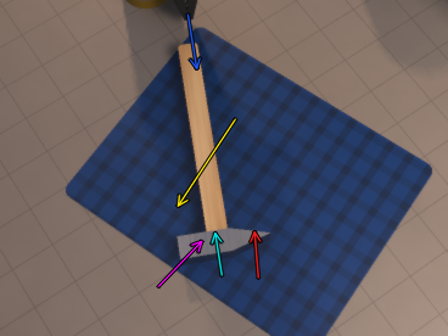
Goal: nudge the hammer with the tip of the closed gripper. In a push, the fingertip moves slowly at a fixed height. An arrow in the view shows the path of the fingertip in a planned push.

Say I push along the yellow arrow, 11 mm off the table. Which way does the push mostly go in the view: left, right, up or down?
down

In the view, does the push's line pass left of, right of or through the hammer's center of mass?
Left of it

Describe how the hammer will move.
It slides, and turns counterclockwise by about 50° (seen from above).
